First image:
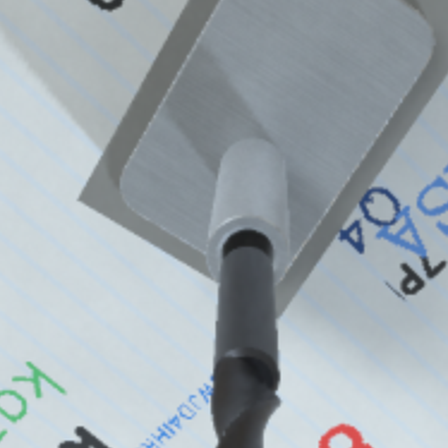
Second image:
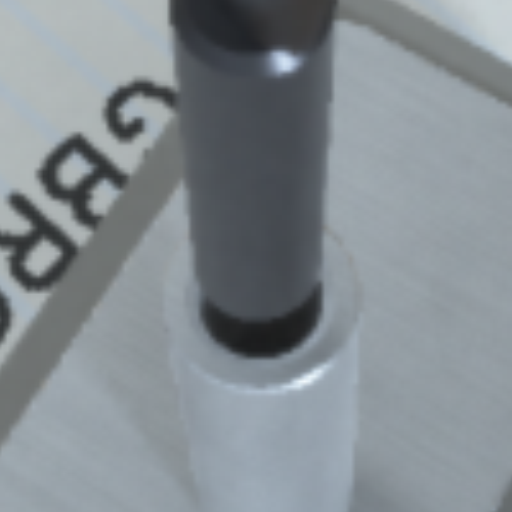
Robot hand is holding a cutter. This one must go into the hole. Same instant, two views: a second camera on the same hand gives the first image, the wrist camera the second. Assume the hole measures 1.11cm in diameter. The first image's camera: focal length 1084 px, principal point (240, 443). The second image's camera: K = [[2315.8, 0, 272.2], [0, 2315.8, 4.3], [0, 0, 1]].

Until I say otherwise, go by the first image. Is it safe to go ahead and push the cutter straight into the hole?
Yes. It's lined up and straight, so slide it straight in.

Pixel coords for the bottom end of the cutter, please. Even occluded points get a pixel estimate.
(246, 270)

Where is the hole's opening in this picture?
(247, 256)

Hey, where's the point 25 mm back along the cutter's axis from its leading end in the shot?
(246, 317)

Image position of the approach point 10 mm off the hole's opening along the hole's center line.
(246, 272)

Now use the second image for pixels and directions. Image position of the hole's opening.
(260, 294)

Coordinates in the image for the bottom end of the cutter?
(257, 262)

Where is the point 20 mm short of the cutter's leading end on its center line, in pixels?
(255, 175)

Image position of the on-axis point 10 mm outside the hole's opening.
(257, 256)

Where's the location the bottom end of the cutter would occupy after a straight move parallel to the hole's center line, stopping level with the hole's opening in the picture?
(260, 295)

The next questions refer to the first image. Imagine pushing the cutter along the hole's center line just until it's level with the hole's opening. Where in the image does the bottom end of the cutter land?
(247, 256)

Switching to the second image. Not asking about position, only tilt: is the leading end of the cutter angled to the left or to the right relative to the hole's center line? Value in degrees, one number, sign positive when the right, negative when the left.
-1

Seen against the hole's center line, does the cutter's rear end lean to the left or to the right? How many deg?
1° right
